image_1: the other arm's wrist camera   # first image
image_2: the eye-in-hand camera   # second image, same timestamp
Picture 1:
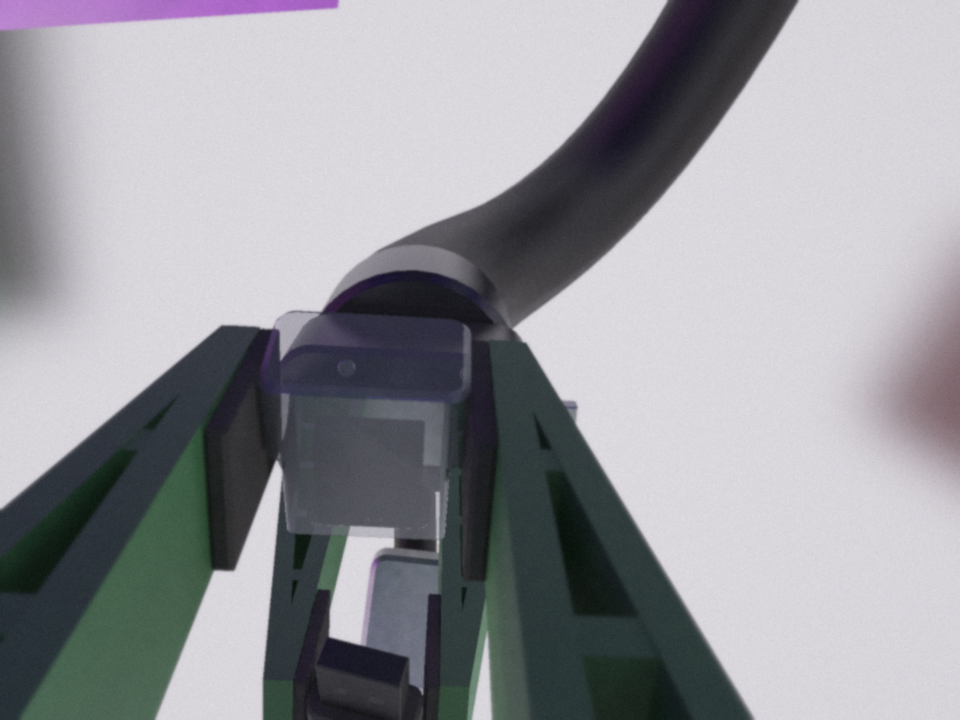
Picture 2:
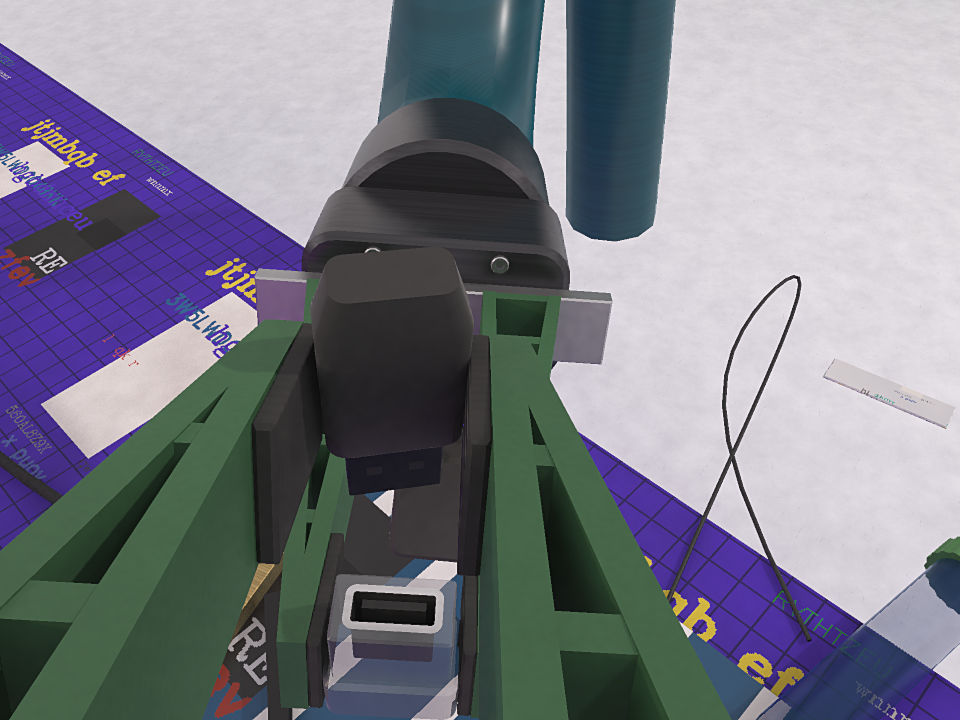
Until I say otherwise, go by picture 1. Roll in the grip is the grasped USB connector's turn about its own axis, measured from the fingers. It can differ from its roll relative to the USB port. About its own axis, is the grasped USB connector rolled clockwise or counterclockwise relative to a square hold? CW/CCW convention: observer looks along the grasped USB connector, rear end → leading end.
counterclockwise
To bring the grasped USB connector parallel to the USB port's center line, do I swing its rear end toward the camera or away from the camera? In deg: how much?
toward, 6°
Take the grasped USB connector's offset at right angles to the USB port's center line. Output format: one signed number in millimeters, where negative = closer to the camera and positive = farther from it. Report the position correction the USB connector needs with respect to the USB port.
6.0
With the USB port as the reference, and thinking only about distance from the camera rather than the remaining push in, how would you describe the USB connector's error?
Closer to the camera than the target
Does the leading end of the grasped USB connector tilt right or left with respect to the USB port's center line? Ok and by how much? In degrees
left, 1°
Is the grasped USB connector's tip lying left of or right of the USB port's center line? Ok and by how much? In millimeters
left, 1.2 mm
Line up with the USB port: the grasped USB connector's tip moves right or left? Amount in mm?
right, 1.2 mm
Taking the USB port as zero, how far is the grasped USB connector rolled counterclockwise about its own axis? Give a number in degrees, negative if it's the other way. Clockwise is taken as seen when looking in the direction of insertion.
13
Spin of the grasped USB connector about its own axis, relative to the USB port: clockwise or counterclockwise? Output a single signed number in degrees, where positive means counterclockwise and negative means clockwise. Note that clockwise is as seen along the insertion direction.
13
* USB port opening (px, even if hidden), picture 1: [370, 503]
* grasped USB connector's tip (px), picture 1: [362, 661]
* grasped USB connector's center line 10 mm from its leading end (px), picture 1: [364, 693]
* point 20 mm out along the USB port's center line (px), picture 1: [370, 602]
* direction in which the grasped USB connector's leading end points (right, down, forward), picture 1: [0.07, -0.71, -0.70]
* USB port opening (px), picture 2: [393, 608]
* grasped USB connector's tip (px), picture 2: [393, 475]
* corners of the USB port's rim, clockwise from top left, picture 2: [353, 591], [436, 595], [434, 626], [349, 621]
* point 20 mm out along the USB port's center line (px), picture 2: [393, 534]
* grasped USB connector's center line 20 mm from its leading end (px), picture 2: [392, 386]
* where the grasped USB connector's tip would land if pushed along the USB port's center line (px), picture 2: [394, 571]
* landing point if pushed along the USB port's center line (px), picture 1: [360, 543]
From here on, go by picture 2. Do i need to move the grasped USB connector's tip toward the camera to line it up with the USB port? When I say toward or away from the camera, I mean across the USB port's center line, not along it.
yes
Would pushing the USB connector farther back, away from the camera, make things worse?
Yes
